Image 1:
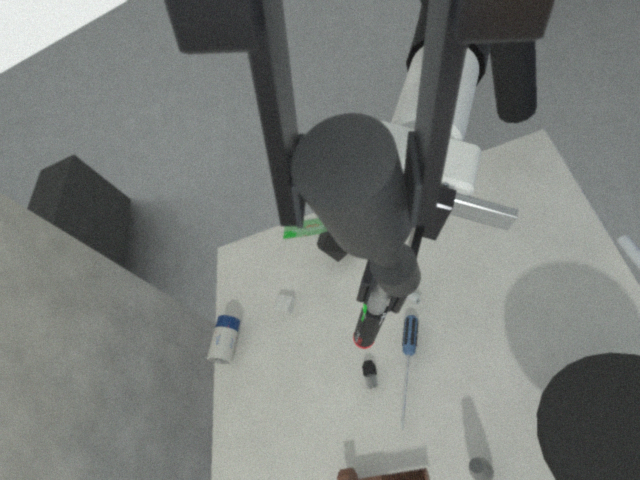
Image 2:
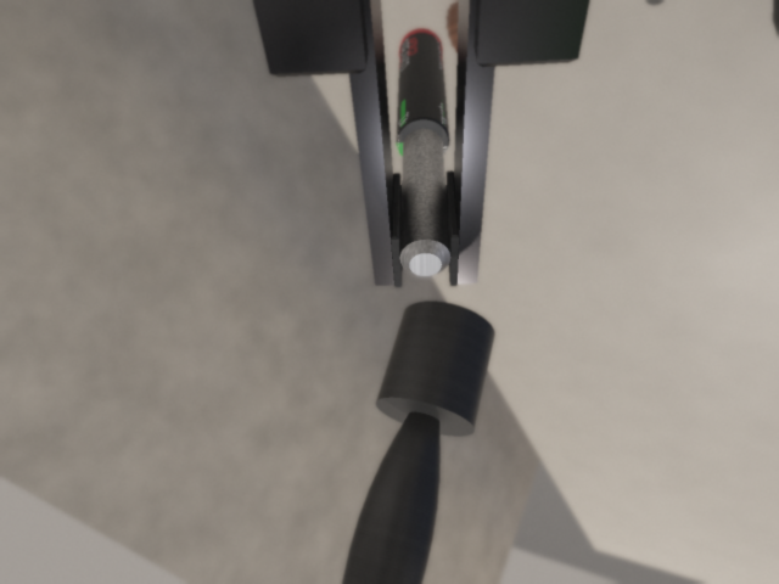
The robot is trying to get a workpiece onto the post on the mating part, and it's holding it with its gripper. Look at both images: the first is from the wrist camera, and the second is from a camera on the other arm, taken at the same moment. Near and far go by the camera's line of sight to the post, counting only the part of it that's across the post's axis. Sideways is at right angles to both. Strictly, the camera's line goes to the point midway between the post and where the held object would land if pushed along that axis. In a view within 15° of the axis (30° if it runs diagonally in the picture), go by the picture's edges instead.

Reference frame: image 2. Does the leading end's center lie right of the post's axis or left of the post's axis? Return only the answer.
Right
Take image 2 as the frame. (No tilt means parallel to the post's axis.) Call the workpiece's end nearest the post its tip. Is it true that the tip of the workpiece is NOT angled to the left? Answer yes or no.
yes
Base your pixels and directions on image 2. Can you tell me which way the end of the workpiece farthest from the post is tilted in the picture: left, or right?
Left
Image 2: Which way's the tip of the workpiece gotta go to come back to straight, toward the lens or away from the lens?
Away
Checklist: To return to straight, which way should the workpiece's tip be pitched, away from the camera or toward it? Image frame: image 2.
The tip should be pitched 13° away from the camera.
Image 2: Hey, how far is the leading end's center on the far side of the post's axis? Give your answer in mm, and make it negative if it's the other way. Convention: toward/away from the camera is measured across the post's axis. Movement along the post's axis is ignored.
6.6
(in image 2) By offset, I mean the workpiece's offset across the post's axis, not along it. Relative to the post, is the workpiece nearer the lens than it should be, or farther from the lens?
Farther
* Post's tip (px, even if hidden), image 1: (389, 271)
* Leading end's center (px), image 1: (399, 276)
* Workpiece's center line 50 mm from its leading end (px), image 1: (380, 237)
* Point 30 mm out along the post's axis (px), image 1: (400, 241)
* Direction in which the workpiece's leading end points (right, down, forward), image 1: [0.30, 0.35, 0.89]
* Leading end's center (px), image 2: (448, 324)
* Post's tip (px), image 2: (425, 265)
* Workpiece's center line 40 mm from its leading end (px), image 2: (395, 527)
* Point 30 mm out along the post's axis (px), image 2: (428, 386)
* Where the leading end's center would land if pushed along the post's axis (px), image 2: (446, 285)
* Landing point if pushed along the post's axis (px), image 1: (395, 286)
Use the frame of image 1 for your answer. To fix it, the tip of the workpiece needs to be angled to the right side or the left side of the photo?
It needs to be angled to the left side.
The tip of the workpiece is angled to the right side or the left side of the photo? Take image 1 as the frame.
It is angled to the right side.
